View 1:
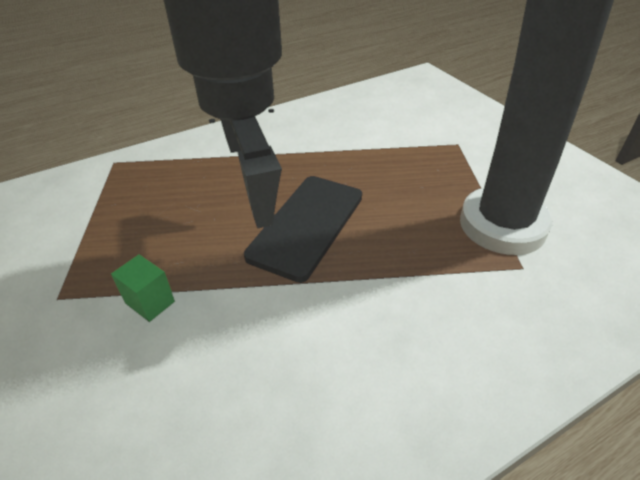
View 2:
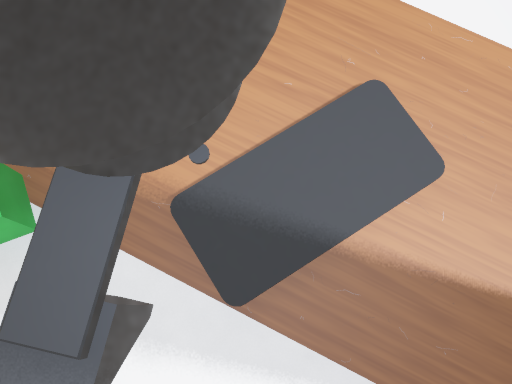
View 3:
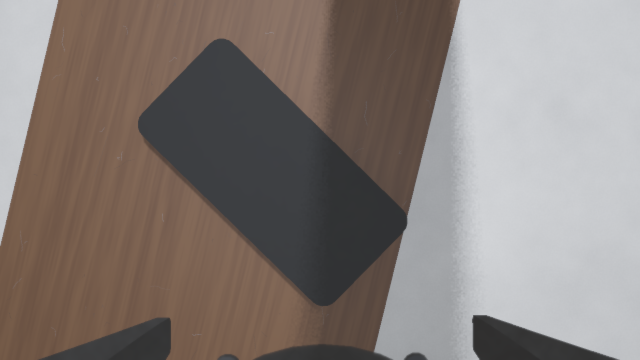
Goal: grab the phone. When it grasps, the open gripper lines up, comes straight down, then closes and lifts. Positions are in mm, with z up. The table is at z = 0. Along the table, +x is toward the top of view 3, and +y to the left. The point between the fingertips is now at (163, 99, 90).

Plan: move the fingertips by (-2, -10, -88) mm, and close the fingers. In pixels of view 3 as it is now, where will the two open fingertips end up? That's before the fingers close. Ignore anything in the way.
(243, 279) and (434, 278)

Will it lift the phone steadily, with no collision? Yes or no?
No
